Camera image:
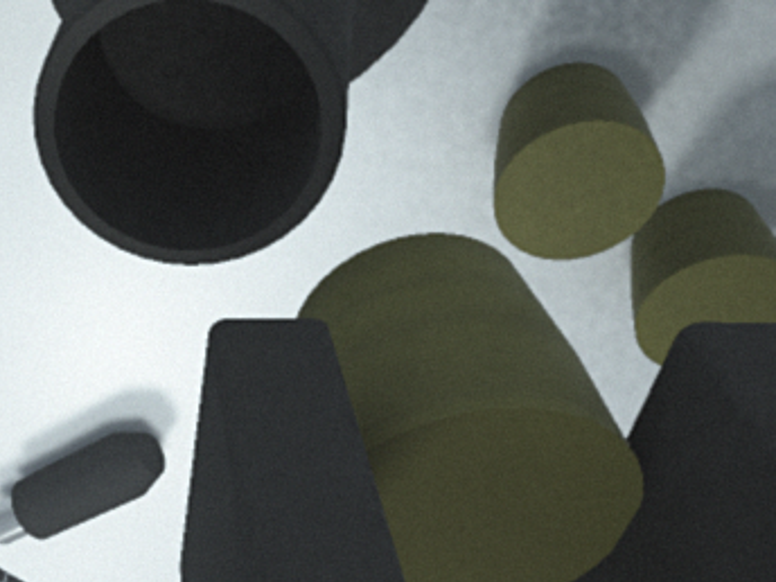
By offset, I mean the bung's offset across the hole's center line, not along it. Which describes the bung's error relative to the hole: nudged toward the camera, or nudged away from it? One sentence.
It's nudged away from the camera.
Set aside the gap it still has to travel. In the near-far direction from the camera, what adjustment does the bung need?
Move it nearer the camera.
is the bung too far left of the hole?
no
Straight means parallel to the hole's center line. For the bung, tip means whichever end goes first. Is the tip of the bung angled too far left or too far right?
Too far left
